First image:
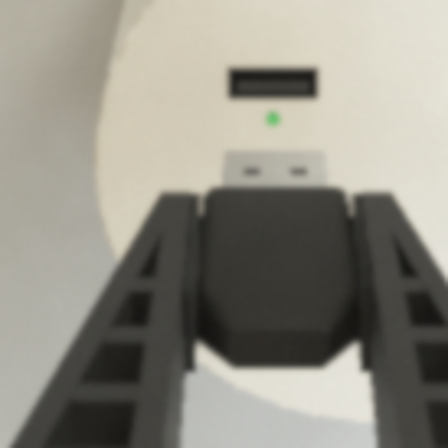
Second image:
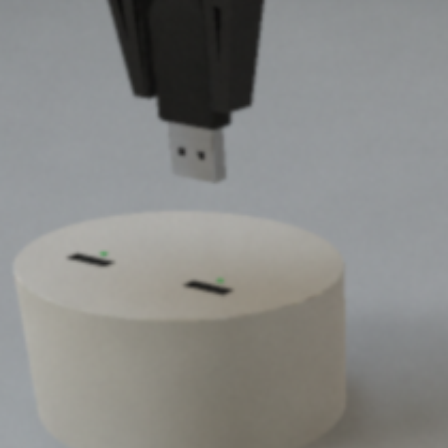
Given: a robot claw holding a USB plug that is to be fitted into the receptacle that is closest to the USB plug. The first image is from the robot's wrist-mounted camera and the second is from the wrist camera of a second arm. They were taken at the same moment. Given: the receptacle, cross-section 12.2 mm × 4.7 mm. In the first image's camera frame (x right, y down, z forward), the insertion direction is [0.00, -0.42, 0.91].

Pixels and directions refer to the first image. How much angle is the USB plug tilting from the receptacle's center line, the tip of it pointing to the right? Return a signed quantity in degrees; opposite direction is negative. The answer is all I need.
0
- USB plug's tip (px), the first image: (274, 167)
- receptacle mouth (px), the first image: (273, 82)
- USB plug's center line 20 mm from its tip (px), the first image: (276, 248)
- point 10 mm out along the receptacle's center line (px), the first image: (273, 112)
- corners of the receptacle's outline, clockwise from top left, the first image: (227, 66), (319, 66), (318, 99), (227, 99)
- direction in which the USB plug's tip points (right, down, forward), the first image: [0.00, -0.42, 0.91]
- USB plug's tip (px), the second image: (199, 177)
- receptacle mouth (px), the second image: (208, 287)
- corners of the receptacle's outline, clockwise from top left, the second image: (181, 285), (192, 280), (234, 289), (223, 295)
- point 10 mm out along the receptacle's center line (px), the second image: (204, 247)
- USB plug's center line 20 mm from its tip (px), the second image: (192, 84)
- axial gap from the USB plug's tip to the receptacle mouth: 26.3 mm
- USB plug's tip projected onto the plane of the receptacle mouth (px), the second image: (208, 287)
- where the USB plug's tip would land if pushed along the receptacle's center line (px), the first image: (273, 82)
